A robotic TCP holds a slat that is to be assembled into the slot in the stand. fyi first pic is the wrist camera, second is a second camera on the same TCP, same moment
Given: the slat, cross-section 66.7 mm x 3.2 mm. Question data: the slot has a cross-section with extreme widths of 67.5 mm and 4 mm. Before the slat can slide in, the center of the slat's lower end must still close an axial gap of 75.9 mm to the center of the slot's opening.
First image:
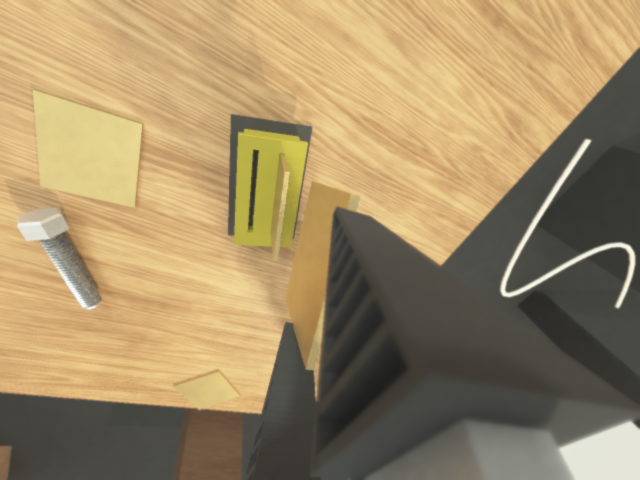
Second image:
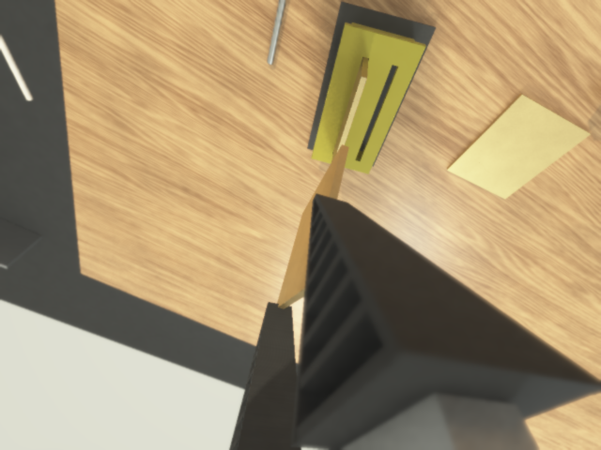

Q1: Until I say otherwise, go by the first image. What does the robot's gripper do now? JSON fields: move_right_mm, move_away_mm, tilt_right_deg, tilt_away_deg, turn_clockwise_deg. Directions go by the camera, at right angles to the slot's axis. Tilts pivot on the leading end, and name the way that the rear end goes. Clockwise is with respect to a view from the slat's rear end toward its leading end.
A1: {"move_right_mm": -25.9, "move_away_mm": 4.6, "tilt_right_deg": -4, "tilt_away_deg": 18, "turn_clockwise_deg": -7}

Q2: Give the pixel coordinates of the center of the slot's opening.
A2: [252, 194]

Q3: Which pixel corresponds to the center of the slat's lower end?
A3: [300, 242]

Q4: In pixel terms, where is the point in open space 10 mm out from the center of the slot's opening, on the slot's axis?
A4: [252, 200]

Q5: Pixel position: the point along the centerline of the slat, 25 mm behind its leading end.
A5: [310, 257]

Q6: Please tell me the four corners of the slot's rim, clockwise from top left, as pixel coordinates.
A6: [253, 149], [258, 150], [252, 232], [247, 232]

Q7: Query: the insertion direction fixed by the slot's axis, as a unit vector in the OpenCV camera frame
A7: [-0.19, -0.56, 0.81]

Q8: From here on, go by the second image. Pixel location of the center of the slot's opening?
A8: [374, 119]

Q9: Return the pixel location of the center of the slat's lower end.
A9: [320, 186]

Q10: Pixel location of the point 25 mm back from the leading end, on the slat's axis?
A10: [309, 229]

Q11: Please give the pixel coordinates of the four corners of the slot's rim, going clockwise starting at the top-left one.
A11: [392, 64], [398, 66], [360, 161], [355, 160]

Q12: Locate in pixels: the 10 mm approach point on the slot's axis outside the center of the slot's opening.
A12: [374, 125]

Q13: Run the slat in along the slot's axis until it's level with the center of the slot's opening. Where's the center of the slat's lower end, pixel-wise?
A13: [335, 123]

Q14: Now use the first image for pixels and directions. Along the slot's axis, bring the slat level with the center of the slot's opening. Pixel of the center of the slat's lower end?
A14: [287, 185]

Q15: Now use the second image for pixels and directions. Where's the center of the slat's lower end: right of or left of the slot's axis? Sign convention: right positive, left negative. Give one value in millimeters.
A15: -26.0

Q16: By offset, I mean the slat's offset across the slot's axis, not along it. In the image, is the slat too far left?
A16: Yes

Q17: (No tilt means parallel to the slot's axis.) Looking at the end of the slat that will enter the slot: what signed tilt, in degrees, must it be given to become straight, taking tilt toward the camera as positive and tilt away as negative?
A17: -18.4°
